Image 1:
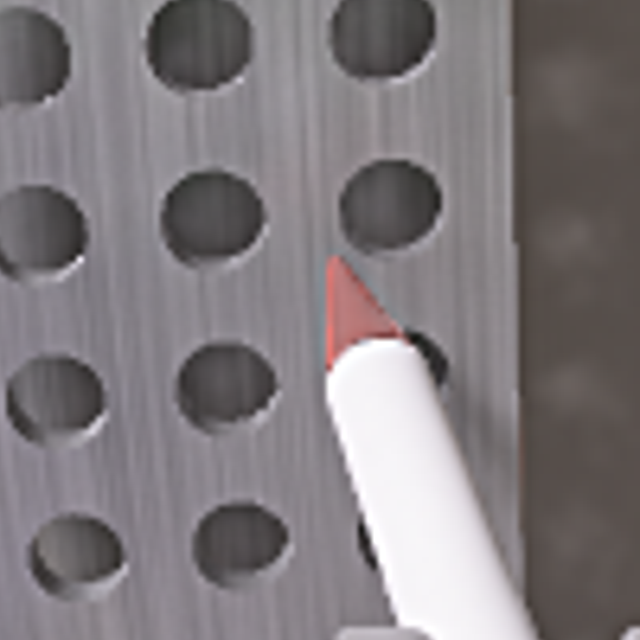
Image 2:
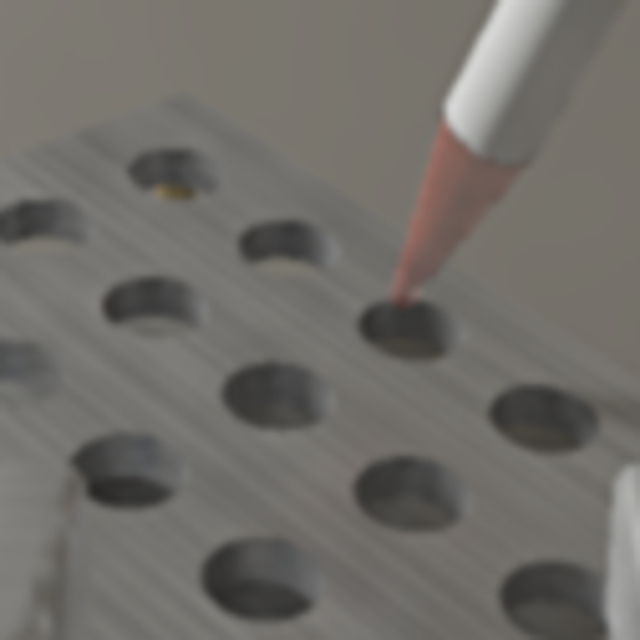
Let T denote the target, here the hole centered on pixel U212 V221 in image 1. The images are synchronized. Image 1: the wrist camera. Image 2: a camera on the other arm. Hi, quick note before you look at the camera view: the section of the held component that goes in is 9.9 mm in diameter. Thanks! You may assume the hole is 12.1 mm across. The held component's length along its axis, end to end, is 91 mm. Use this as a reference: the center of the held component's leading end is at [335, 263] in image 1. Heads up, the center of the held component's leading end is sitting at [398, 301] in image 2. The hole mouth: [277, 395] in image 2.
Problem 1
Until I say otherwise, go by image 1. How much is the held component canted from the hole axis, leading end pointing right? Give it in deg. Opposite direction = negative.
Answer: -9
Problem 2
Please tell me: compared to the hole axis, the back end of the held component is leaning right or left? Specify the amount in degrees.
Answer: right, 9°
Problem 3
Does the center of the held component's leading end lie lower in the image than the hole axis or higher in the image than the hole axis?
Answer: lower
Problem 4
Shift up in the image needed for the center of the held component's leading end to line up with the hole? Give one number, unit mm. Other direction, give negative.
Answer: 3.2
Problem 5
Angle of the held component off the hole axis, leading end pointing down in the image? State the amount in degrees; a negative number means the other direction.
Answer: -15
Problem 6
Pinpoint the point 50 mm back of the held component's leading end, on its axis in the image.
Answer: [438, 552]
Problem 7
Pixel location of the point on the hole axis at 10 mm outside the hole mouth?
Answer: [206, 244]
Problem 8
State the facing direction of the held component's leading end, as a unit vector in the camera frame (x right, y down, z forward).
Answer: [-0.26, -0.65, 0.71]
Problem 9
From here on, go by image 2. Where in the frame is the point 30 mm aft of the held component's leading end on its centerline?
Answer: [520, 79]
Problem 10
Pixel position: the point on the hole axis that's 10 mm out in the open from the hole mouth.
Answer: [284, 318]
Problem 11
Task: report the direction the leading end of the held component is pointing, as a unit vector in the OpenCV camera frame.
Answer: [-0.38, 0.67, 0.64]
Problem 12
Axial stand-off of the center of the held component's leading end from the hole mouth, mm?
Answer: 8.4 mm
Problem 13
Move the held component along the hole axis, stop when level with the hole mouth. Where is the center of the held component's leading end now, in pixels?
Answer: [390, 365]
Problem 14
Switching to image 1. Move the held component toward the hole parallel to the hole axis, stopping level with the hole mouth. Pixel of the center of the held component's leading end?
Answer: [334, 243]
